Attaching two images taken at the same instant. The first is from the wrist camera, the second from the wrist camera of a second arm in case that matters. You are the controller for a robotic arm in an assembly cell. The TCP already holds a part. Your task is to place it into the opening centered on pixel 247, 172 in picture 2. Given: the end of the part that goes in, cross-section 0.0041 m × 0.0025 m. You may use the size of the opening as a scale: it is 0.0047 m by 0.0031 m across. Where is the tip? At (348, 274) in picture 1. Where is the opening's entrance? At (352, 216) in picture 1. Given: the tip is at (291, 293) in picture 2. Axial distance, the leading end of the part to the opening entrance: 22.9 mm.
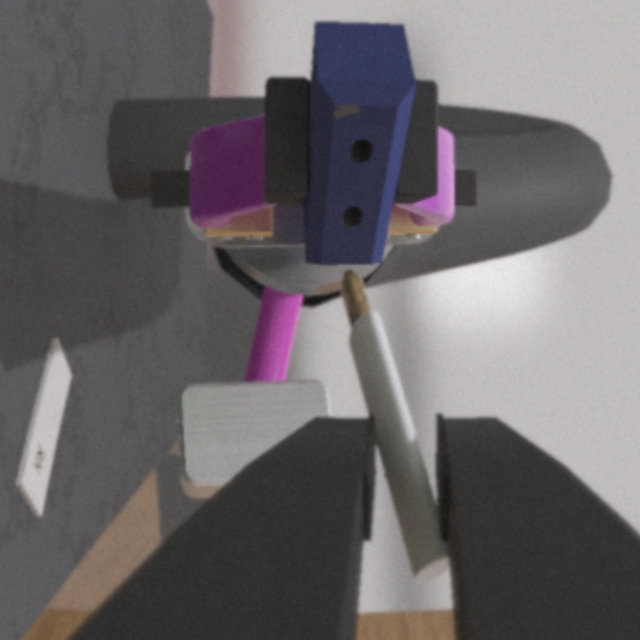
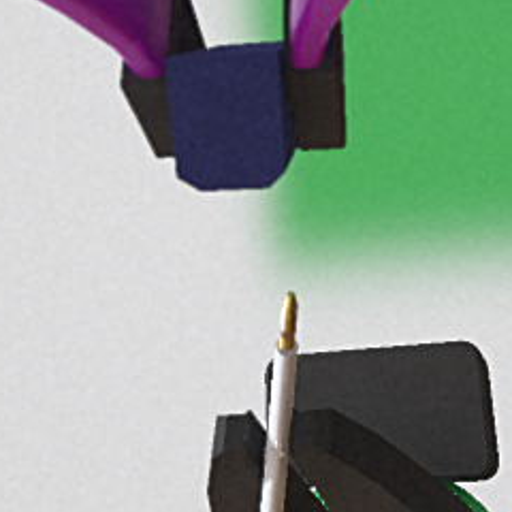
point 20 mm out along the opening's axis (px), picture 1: (363, 320)
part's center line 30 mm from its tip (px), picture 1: (410, 492)
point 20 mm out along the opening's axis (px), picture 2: (257, 307)
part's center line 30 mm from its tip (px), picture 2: (276, 462)
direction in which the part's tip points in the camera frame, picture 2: [0.08, -0.98, -0.21]
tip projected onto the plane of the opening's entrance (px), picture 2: (282, 153)
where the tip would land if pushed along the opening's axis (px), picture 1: (337, 149)
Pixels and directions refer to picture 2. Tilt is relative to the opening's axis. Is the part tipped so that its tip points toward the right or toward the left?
Its tip points toward the right.
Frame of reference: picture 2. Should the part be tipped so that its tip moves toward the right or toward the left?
Its tip should move toward the left.
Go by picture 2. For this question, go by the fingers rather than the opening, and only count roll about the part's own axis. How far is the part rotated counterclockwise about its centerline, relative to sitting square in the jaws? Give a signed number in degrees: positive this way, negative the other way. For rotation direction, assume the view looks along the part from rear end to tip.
-12
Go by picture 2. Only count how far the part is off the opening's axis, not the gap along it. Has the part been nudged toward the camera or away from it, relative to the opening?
Away from it
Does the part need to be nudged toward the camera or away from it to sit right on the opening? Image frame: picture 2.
Toward it
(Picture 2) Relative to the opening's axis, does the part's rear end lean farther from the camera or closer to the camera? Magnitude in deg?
farther, 2°
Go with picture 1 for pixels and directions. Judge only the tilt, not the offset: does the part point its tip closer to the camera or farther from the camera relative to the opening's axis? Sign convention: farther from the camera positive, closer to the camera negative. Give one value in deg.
-1
